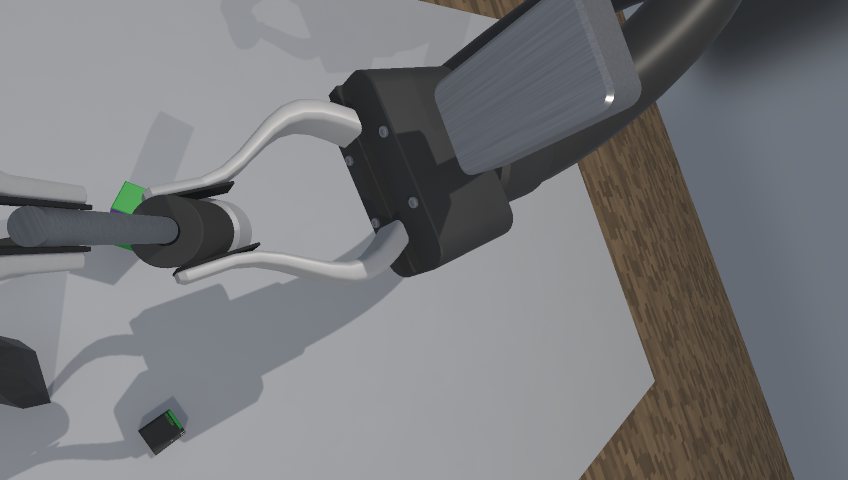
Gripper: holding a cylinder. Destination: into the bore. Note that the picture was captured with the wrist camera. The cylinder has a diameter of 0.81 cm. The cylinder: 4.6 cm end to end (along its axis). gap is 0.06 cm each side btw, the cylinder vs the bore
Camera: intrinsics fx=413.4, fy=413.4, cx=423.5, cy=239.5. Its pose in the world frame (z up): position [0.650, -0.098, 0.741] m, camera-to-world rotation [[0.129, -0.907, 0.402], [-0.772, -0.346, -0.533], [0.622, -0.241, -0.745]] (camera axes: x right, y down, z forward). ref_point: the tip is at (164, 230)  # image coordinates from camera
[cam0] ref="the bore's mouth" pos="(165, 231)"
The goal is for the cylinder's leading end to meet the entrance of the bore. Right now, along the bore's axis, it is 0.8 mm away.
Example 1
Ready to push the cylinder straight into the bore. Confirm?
Yes. It's lined up and straight, so guide it straight in.

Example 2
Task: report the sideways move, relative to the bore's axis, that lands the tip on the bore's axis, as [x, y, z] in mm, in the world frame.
[-0.4, 0.1, -0.3]

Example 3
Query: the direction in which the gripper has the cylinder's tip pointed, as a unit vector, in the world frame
[0.40, -0.49, -0.78]

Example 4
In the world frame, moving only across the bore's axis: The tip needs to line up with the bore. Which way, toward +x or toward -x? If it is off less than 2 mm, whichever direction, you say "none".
none

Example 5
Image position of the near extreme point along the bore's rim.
(180, 231)

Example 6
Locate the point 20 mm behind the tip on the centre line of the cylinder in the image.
(120, 228)

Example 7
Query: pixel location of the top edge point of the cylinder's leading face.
(164, 216)

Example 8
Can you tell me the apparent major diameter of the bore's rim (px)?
31

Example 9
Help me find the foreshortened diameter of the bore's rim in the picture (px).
30

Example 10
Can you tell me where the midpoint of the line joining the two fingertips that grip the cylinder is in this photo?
(69, 227)

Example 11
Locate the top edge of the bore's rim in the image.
(165, 216)

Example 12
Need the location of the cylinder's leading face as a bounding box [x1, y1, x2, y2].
[151, 216, 178, 243]

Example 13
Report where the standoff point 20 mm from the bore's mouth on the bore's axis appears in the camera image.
(121, 230)

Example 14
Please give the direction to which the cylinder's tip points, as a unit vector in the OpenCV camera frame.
[-0.05, -0.01, 1.00]

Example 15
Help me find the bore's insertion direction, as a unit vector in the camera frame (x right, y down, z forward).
[-0.05, 0.00, 1.00]

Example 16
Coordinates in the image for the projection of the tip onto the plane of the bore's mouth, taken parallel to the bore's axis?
(166, 230)

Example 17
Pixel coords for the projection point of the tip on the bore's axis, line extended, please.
(163, 231)

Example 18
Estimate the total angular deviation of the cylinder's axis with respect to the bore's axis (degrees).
0.3
